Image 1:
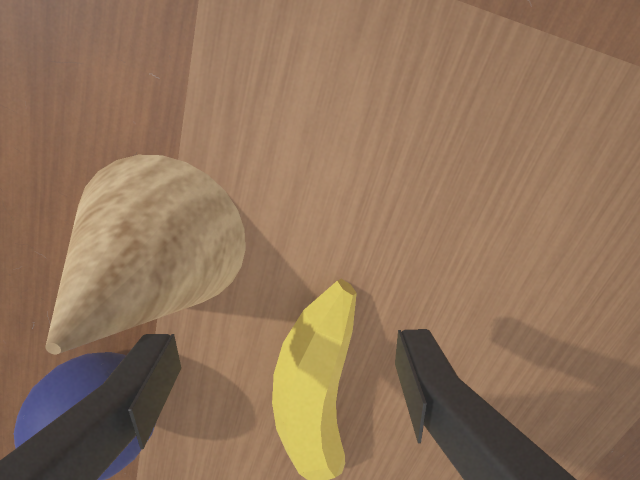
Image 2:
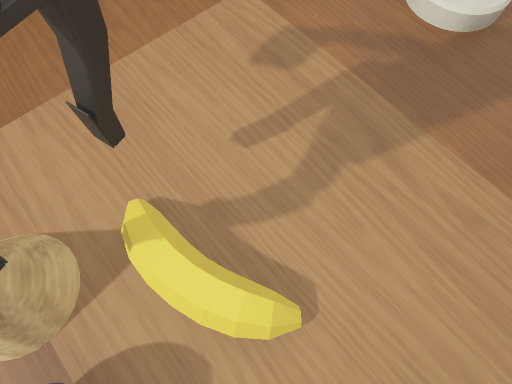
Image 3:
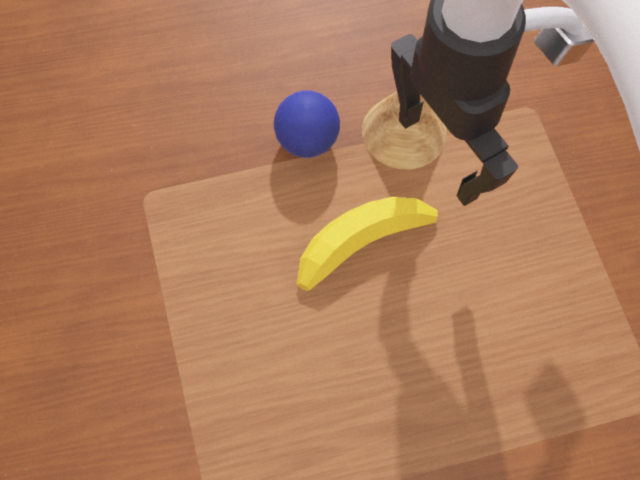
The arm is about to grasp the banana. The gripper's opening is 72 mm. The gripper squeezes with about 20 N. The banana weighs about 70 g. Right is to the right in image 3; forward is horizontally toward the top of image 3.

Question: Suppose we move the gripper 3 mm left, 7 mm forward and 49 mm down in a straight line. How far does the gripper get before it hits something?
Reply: About 13 mm
